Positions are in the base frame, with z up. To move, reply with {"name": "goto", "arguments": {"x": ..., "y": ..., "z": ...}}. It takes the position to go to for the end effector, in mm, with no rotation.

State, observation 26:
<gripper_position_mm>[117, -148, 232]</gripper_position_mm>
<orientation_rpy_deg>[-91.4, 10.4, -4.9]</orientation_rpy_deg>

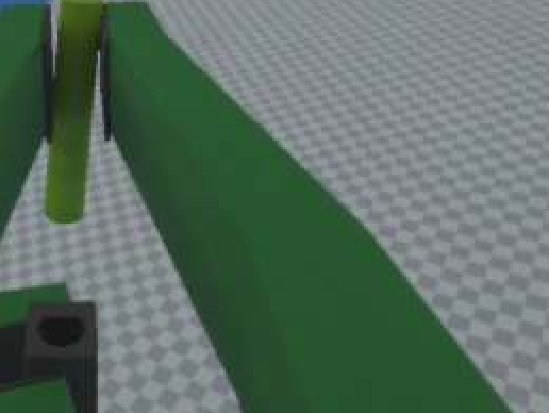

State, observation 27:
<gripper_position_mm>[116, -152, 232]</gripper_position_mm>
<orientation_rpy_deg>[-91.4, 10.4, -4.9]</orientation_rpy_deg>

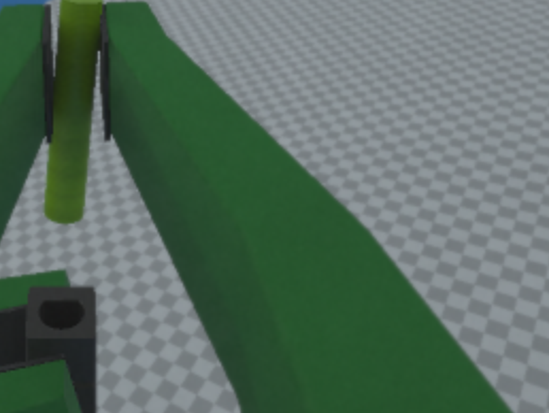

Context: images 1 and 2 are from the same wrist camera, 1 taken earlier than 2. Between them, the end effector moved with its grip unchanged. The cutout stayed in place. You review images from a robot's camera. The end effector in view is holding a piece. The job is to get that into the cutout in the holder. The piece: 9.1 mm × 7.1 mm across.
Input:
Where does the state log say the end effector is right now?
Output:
[116, -152, 232]
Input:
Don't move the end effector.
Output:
{"name": "goto", "arguments": {"x": 116, "y": -152, "z": 232}}
